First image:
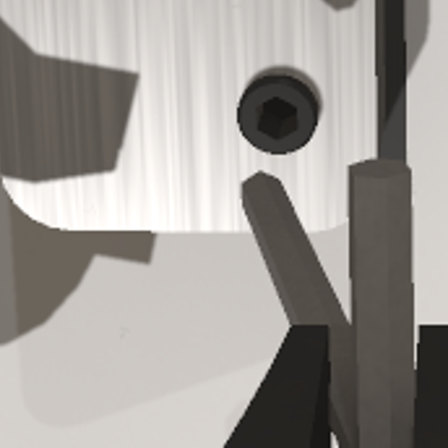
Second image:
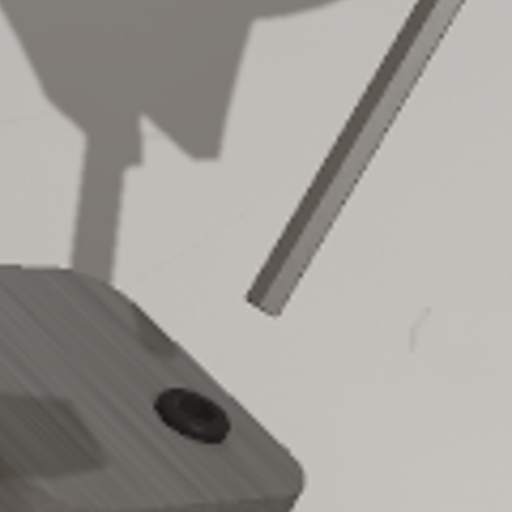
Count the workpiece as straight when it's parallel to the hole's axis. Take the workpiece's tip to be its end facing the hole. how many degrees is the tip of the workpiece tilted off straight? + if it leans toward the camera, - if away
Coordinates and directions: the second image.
+17°

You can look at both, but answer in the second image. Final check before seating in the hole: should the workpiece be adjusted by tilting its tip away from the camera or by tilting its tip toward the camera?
It should be adjusted by tilting its tip 17° away from the camera.

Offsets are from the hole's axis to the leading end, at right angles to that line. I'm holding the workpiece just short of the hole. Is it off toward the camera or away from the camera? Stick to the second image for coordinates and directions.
It's off toward the camera.

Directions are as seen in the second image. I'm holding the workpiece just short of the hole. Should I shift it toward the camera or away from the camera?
I should shift it away from the camera.

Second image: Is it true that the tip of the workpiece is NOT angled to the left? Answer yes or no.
no

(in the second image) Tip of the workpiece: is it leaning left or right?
Left.

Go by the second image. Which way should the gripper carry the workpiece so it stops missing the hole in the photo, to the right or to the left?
It should carry it to the left.

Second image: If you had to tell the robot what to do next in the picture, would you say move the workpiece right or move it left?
I'd say move it left.

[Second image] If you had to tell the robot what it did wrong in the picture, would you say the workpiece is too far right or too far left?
I'd say it's too far right.
